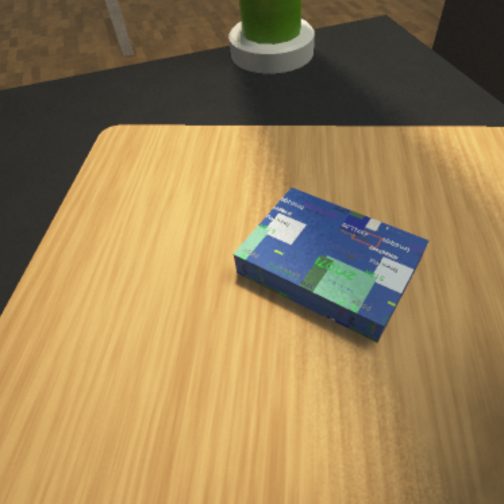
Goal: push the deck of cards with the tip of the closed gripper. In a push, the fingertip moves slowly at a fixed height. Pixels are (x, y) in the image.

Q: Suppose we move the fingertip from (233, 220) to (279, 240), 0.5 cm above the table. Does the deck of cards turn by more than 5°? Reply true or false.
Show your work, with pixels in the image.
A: In the image, it goes mostly right.
The center of mass is at (330, 257). Projected to the push's height, it's at (329, 261).
The push's line passes through the center of mass.
Pushing right, through the center of mass, slides it with almost no turn.
Answer: false
